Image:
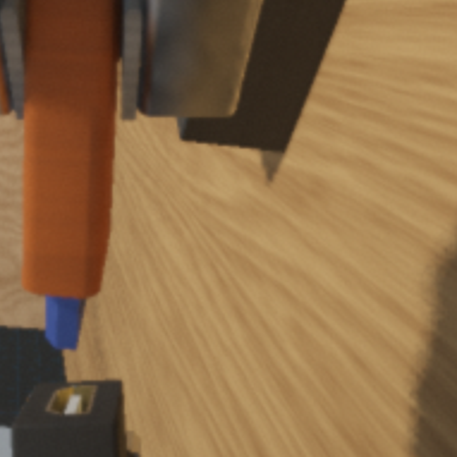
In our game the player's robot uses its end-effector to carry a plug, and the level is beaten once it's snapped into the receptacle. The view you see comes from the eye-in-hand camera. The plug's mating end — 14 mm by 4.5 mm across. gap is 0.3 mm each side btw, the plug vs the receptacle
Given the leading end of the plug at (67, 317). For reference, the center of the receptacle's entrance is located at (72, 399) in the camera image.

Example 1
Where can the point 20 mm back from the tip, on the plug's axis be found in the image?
(71, 186)
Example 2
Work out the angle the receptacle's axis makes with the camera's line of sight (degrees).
77
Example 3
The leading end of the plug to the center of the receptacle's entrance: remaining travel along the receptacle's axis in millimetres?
11.2 mm
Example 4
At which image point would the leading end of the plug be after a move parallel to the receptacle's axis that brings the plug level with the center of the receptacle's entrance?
(71, 403)
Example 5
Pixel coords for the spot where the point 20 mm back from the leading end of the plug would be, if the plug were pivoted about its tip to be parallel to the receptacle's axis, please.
(60, 170)
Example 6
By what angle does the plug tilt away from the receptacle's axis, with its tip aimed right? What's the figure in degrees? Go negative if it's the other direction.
-4
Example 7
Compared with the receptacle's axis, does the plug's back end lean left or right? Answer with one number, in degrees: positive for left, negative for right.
-4
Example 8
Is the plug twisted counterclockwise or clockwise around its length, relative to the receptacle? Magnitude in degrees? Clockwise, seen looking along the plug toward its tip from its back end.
3° clockwise
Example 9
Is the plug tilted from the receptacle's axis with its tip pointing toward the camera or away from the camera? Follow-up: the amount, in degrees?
28° away
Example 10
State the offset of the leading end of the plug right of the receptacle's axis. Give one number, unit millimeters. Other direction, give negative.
-0.2
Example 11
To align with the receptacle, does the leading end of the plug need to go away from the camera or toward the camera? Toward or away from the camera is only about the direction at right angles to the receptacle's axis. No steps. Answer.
away
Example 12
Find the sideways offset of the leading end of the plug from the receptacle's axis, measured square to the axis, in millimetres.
2.1
